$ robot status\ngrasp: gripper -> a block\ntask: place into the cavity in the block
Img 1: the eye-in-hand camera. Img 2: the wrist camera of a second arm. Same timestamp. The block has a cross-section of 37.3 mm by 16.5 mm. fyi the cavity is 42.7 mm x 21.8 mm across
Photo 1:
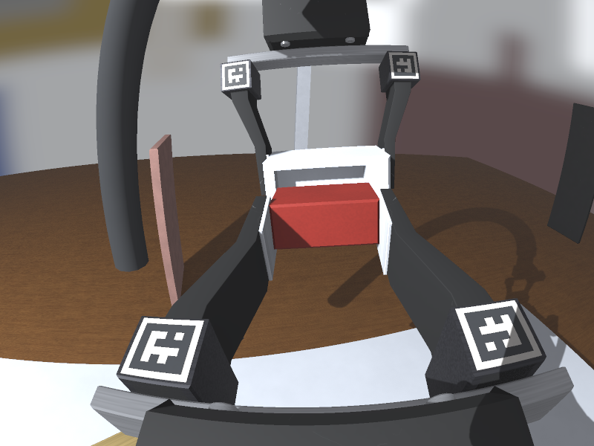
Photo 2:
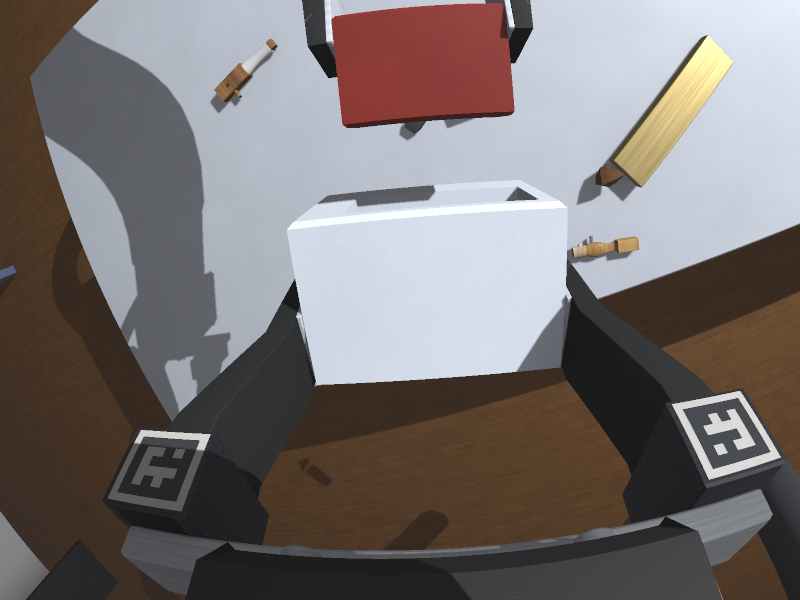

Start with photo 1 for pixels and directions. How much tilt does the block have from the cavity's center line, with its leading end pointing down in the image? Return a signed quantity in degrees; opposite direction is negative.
0
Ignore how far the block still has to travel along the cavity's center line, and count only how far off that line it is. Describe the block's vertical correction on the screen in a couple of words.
Move it up
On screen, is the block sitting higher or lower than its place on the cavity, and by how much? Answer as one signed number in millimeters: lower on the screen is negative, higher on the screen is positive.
-0.8 mm
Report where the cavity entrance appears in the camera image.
(321, 190)
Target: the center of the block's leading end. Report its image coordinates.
(324, 203)
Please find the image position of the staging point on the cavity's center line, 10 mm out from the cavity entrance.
(321, 196)
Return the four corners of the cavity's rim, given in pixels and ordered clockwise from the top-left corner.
(273, 170), (365, 165), (366, 210), (278, 215)
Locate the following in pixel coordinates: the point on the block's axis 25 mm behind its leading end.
(325, 224)
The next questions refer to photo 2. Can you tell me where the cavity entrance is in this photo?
(439, 197)
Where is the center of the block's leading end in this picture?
(428, 120)
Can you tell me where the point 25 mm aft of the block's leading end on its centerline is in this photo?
(418, 18)
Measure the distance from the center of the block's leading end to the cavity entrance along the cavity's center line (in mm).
18.5 mm
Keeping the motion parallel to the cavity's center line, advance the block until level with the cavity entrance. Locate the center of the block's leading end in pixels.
(434, 197)
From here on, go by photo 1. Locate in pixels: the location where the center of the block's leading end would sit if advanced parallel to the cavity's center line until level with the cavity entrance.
(323, 192)
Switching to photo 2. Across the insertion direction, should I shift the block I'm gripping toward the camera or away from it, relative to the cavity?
I should shift it toward the camera.
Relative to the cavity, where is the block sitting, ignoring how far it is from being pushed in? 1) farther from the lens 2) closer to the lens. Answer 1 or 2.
1
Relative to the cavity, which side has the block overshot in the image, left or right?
Left
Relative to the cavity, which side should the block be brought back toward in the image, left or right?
Right
